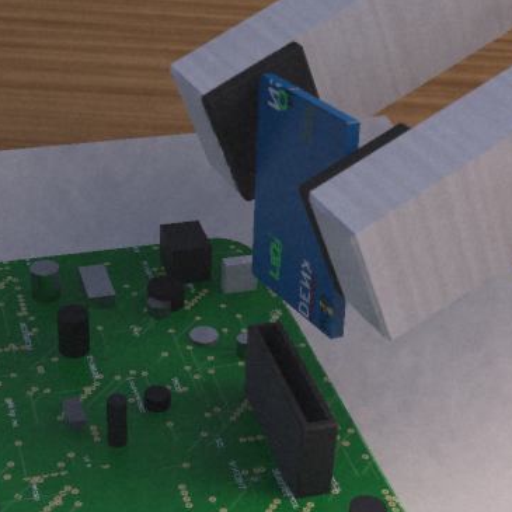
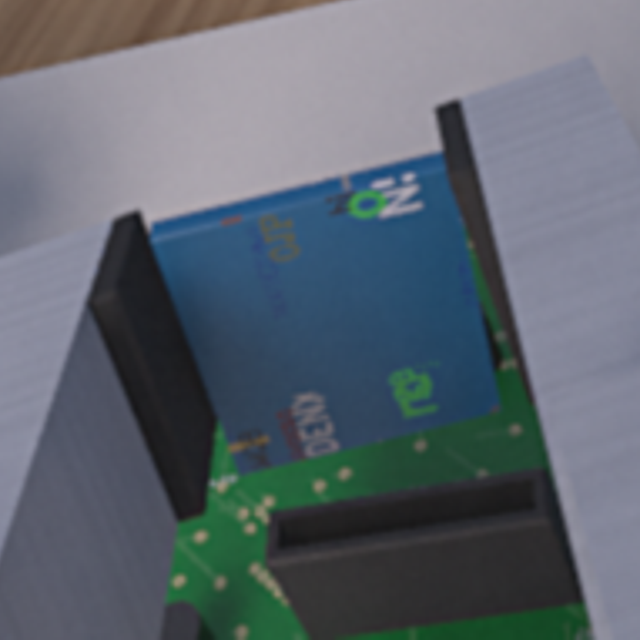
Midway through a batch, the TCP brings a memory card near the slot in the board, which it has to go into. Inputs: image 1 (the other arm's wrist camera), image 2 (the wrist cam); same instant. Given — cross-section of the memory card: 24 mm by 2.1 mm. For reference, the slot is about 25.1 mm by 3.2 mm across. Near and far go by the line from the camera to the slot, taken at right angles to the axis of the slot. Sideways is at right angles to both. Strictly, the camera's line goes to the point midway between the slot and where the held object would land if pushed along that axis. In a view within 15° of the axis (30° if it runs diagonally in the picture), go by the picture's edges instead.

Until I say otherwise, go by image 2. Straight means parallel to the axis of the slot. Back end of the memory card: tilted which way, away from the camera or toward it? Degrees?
Toward the camera, 4.5°

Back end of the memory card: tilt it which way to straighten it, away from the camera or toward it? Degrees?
Away from the camera, 4.5°

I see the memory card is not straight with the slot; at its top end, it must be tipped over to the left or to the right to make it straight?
It must be tipped to the left.

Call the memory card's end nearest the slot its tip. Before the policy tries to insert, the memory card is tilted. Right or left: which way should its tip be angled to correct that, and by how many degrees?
Right, 6.4 degrees

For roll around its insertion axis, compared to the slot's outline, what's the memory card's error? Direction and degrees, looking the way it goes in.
Counterclockwise 10.5°

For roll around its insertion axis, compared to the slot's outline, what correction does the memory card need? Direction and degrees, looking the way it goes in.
Clockwise 10.5°

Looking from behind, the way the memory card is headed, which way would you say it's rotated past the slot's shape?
Counterclockwise.
